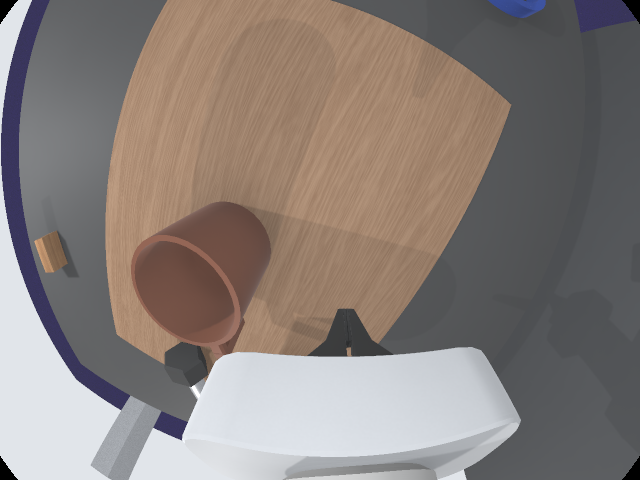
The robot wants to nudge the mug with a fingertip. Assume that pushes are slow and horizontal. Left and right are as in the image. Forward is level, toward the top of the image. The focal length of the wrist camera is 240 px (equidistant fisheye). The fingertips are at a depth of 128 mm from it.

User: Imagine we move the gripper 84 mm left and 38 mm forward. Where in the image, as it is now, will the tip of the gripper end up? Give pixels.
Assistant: (190, 245)

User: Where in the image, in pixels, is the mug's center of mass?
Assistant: (212, 270)

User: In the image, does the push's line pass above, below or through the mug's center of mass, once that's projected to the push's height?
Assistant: Above it

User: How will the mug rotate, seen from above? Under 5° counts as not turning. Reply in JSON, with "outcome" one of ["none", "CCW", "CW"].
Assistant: {"outcome": "CCW"}
